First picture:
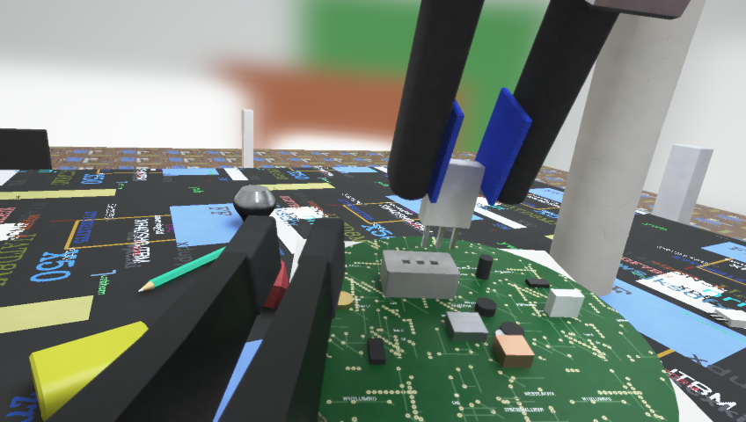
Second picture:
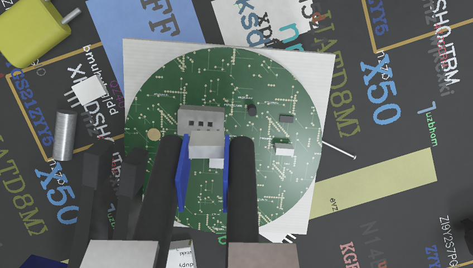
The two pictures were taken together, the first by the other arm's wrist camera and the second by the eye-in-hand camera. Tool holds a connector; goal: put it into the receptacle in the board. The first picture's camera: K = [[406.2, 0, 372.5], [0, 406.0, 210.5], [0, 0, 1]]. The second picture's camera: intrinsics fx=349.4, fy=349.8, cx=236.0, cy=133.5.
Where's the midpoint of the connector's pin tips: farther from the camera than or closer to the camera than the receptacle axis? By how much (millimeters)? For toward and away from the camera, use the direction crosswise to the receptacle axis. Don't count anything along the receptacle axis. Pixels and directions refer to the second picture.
Farther, 0.2 mm
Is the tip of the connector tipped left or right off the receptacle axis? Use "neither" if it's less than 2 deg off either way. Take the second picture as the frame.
Left
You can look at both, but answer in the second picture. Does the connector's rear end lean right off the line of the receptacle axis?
Yes
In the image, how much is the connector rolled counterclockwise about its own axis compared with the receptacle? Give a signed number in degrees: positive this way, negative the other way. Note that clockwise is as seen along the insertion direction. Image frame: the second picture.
3
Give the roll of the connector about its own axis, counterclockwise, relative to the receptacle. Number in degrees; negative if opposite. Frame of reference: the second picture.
3
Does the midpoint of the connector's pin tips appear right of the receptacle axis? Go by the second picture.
Yes
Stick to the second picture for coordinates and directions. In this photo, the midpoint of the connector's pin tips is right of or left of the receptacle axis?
Right
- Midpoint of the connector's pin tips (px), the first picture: [437, 247]
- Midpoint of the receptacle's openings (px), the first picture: [420, 261]
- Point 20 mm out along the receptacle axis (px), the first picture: [429, 209]
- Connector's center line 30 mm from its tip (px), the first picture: [457, 163]
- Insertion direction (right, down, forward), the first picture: [-0.10, 0.92, 0.39]
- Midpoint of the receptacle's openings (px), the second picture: [200, 123]
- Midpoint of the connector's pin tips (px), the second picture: [208, 130]
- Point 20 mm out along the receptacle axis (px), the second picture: [196, 136]
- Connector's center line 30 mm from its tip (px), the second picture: [206, 152]
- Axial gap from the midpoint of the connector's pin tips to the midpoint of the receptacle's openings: 6.7 mm
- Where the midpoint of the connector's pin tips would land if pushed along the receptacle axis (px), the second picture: [209, 126]
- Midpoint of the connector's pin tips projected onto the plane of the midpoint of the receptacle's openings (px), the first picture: [434, 264]
